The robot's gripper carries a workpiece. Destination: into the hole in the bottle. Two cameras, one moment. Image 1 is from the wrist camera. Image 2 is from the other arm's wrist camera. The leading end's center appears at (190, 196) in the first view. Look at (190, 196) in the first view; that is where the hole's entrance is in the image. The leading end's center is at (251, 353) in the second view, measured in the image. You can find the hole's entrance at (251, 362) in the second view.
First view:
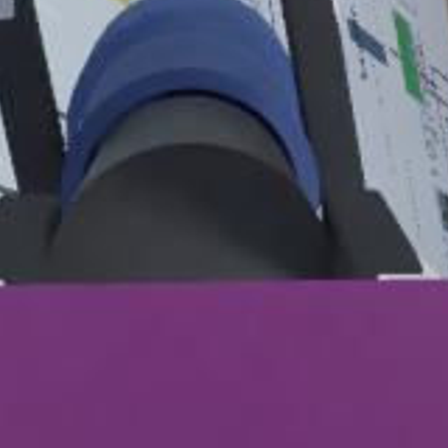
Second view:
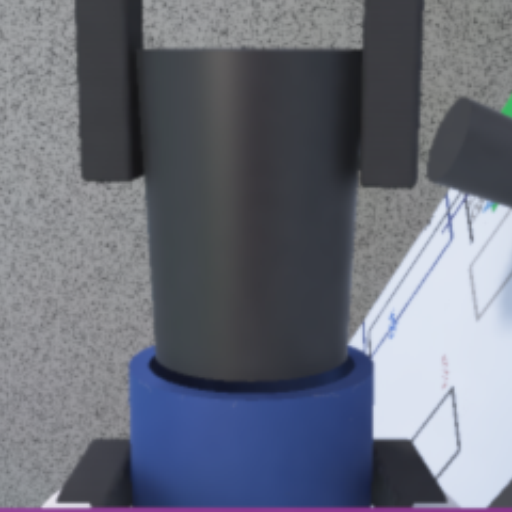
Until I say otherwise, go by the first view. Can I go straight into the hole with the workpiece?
Yes. It's lined up and straight, so push it straight in.
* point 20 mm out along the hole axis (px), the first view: (190, 229)
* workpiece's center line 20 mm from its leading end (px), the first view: (190, 230)
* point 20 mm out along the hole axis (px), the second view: (251, 233)
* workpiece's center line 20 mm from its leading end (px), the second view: (251, 223)
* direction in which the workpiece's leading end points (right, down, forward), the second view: [0.00, 0.97, 0.25]
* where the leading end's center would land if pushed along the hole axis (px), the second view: (251, 362)
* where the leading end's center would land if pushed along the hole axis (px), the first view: (190, 194)
